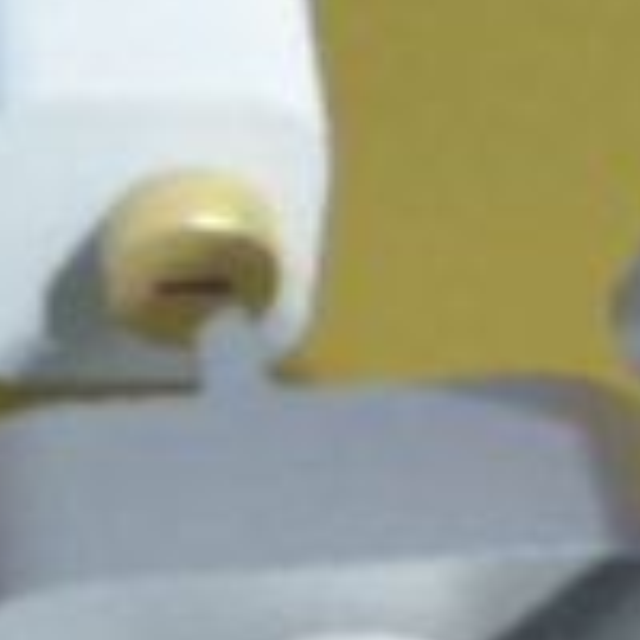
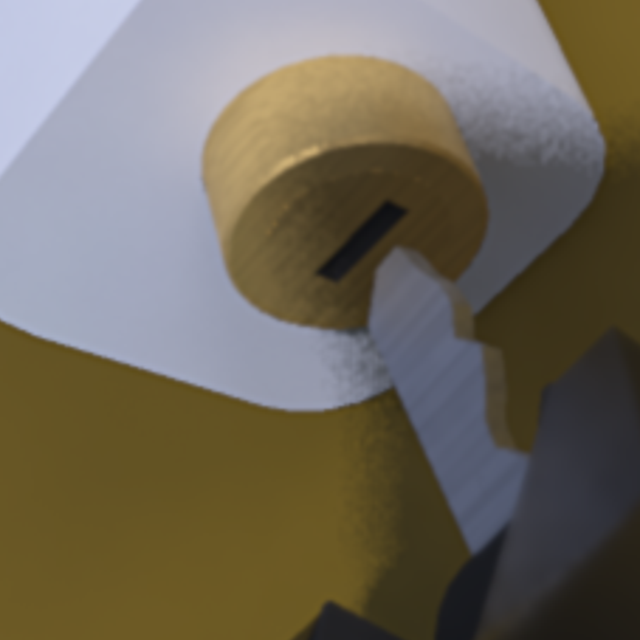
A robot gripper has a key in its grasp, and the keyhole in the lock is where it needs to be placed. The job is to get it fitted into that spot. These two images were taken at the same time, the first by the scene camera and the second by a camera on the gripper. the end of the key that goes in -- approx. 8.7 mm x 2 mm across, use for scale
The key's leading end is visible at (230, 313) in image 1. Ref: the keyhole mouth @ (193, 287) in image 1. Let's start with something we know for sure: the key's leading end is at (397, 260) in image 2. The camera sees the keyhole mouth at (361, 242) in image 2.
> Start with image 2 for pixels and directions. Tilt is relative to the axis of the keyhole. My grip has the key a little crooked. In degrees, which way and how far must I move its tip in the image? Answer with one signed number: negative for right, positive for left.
-5°
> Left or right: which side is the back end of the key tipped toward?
Right
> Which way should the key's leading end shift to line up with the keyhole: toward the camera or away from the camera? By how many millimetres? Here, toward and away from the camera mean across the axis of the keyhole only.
away, 3.3 mm
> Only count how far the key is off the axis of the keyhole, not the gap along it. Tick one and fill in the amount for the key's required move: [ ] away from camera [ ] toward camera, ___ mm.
Away from camera, 3.3 mm
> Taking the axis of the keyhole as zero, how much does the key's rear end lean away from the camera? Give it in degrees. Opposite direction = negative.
5
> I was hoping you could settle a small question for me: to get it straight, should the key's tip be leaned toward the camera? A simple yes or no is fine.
No
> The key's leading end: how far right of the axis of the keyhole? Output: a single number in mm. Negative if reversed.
2.1
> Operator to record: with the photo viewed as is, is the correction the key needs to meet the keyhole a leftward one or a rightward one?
Leftward
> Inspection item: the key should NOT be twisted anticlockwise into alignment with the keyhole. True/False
True
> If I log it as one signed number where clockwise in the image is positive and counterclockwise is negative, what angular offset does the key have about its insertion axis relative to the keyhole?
-5°
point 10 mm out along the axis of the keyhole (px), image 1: (201, 346)
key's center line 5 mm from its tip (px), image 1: (235, 347)
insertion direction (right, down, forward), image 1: [-0.05, -0.80, 0.60]
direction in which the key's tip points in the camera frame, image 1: [-0.07, -0.87, 0.50]
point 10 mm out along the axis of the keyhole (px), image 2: (392, 336)
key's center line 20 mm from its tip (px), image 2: (501, 475)
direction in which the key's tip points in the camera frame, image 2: [-0.43, -0.79, 0.43]
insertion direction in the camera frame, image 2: [-0.34, -0.78, 0.52]
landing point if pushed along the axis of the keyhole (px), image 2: (378, 205)
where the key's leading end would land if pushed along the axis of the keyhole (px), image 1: (225, 278)
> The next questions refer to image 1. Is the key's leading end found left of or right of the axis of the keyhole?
right
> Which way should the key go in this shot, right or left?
It should go left.
